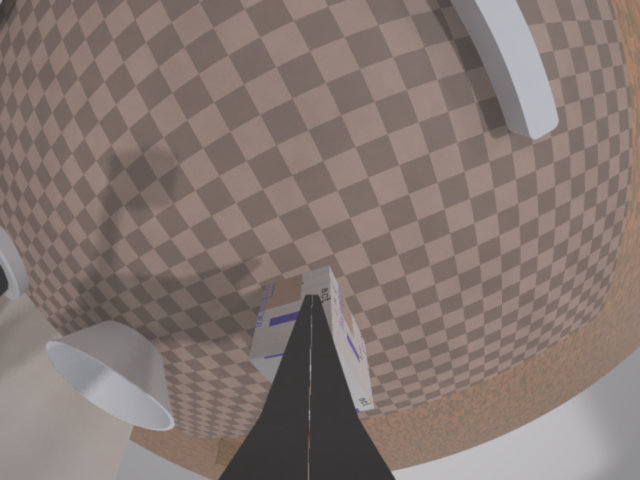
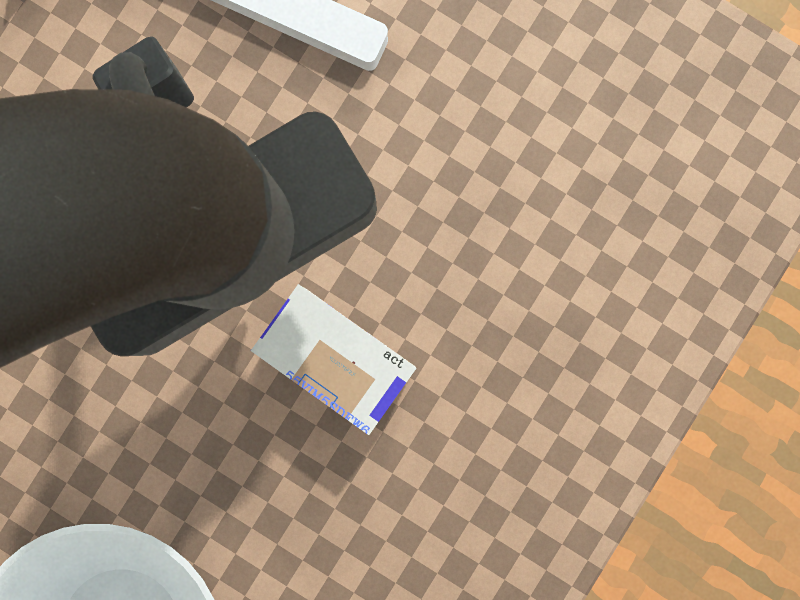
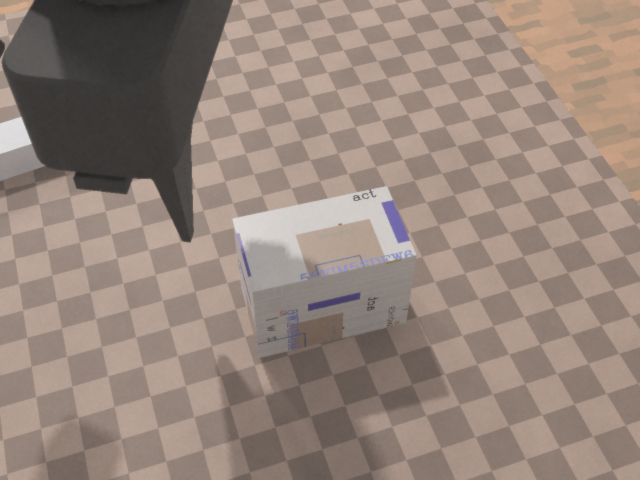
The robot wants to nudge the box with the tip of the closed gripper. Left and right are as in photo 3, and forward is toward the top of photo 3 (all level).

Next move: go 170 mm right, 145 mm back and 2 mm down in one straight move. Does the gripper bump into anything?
Yes
